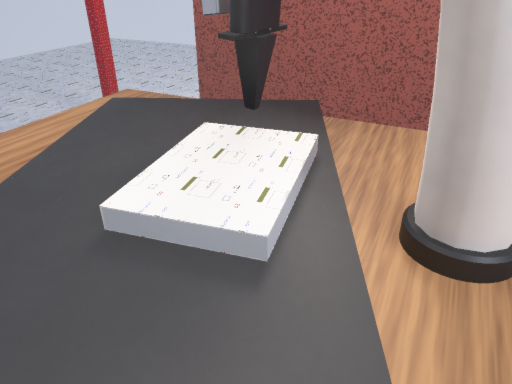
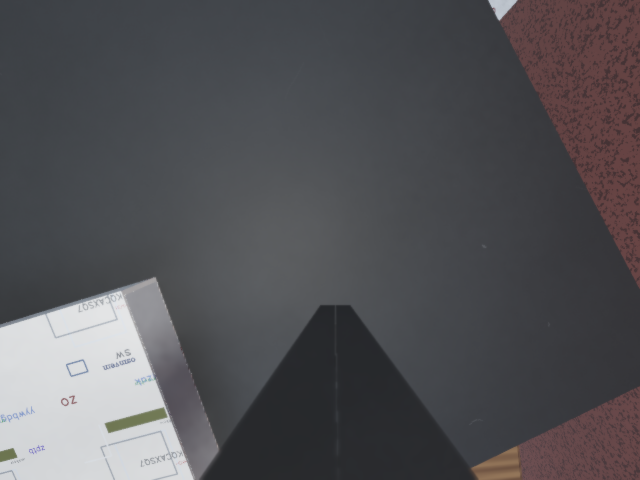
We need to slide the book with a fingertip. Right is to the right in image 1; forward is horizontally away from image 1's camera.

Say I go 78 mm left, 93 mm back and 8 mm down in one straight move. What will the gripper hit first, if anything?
The book
